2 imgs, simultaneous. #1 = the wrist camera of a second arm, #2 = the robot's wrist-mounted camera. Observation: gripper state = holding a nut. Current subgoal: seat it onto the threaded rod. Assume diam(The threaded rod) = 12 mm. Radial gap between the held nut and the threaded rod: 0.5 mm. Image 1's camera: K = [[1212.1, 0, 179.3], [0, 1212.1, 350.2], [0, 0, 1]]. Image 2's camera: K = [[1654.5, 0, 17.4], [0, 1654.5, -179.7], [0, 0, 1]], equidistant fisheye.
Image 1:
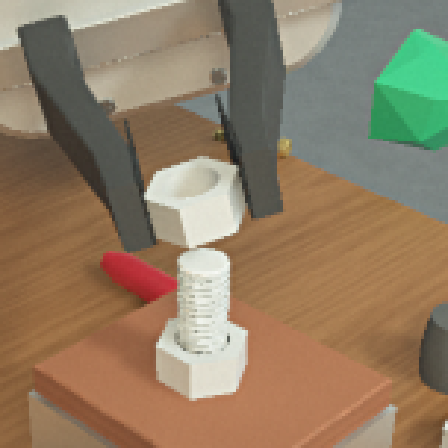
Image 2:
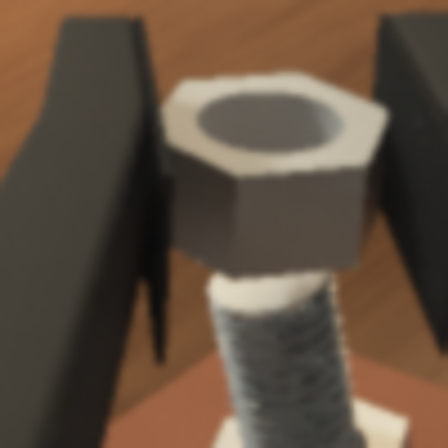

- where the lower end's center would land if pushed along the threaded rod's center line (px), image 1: [200, 252]
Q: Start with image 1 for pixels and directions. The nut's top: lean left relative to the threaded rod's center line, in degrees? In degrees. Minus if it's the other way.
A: 13
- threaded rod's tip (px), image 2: [269, 277]
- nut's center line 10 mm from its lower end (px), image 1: [191, 183]
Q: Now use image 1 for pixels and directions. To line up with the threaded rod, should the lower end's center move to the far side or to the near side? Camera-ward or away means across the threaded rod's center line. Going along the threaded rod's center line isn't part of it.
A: near side
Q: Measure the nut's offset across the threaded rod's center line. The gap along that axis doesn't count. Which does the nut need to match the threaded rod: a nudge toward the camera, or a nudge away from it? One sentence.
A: It needs a nudge toward the camera.
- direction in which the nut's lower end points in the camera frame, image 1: [0.22, 0.78, 0.59]
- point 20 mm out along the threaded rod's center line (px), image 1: [205, 181]
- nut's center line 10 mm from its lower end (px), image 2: [270, 123]
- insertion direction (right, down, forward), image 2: [0.23, 0.94, 0.25]
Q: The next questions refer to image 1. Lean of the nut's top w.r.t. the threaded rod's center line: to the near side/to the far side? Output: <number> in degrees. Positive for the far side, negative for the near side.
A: -2
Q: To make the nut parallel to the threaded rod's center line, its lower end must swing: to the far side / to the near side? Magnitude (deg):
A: near side, 2 degrees
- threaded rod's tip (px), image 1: [203, 260]
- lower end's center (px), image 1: [200, 221]
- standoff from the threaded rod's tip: 8.0 mm
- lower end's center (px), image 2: [263, 224]
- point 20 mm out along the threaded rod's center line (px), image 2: [231, 89]
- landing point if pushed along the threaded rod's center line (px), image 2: [277, 297]
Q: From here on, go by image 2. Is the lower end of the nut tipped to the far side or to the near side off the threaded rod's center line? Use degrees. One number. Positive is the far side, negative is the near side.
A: -1
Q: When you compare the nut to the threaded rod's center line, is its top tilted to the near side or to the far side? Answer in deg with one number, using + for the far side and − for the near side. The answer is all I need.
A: 1
